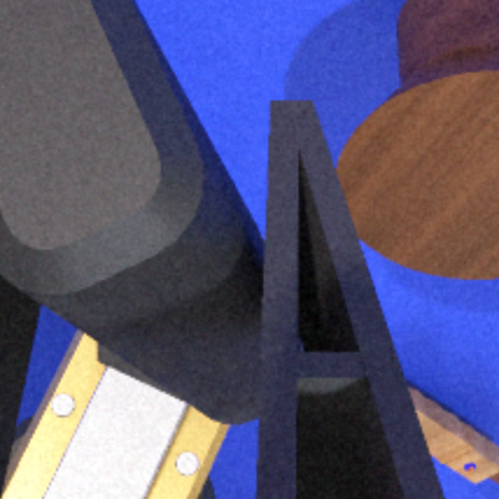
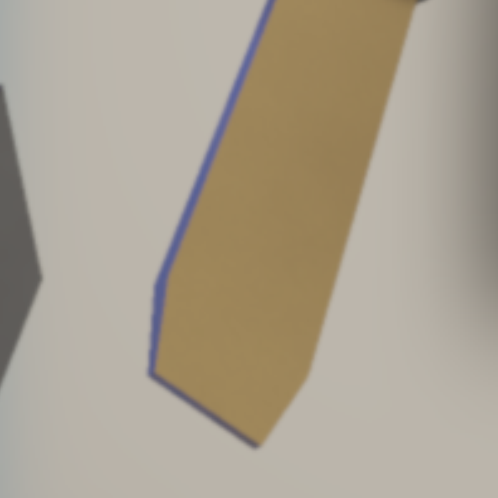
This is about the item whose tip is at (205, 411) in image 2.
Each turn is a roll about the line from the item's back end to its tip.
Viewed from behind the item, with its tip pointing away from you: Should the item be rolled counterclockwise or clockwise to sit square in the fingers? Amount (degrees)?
25° clockwise
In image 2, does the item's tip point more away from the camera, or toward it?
toward
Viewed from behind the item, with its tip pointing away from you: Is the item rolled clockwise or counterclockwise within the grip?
counterclockwise
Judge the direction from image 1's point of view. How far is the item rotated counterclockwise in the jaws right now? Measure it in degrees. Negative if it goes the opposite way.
+25
